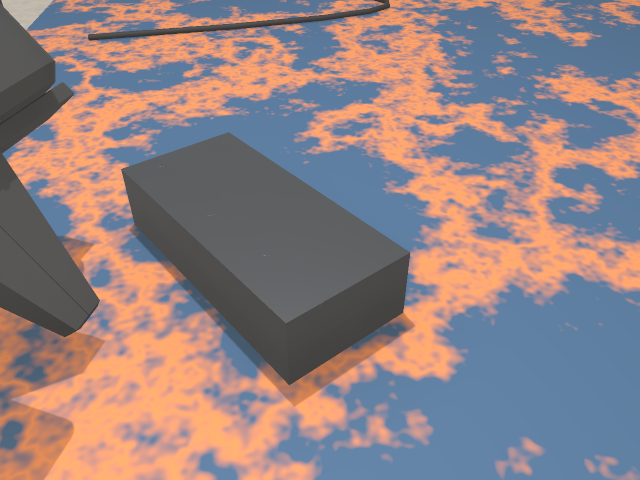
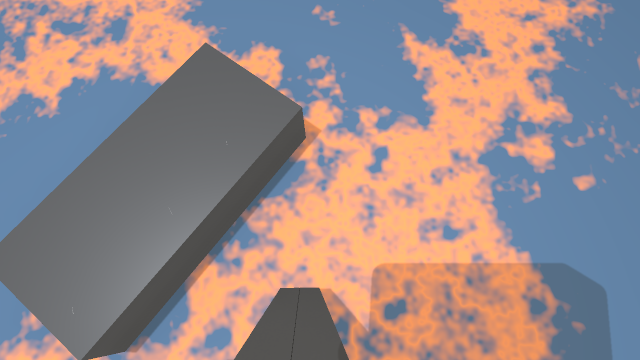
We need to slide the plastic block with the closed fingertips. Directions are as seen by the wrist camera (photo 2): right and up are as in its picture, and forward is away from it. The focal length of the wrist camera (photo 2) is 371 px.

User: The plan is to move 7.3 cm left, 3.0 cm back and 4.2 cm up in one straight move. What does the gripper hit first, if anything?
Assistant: Nothing
